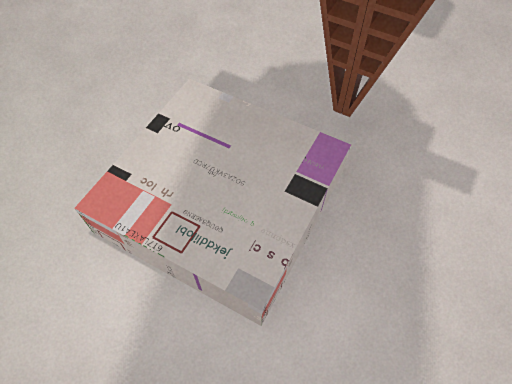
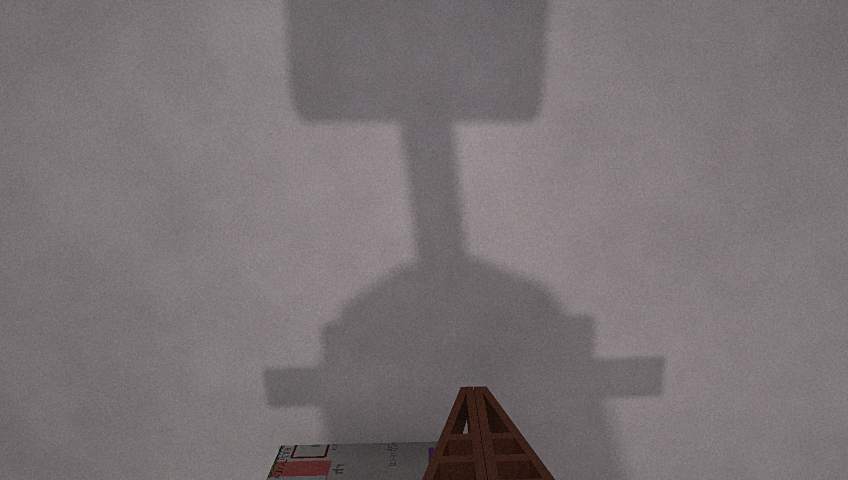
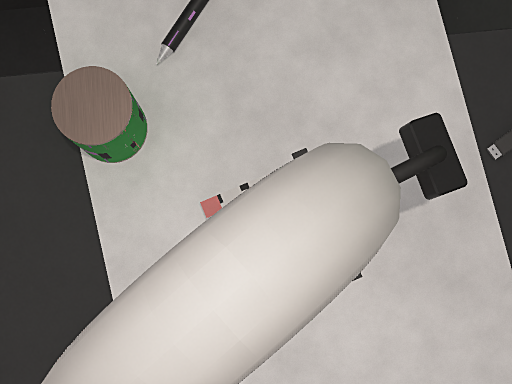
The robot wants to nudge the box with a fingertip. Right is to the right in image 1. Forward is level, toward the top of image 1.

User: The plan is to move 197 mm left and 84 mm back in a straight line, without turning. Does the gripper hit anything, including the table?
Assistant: Yes.
